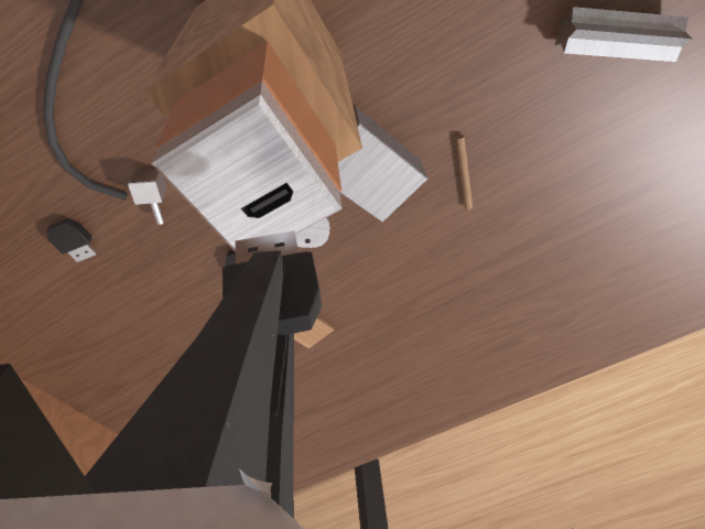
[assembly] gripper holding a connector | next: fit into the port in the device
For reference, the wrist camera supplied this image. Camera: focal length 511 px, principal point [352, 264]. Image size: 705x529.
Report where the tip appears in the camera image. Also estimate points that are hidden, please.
[266, 241]

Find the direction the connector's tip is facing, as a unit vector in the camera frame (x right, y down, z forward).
[-0.19, -0.70, 0.69]

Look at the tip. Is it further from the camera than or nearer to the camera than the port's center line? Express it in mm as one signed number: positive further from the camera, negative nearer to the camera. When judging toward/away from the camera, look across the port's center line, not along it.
0.1

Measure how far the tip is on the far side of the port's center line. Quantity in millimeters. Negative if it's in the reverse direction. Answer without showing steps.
0.1

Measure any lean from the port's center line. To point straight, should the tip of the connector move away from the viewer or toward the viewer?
away

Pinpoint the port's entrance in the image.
[269, 202]

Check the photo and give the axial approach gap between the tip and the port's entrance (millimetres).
17.1 mm

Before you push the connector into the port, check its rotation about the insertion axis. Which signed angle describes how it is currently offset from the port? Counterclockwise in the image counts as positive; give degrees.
-26°

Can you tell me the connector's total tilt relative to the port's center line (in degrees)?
8 degrees
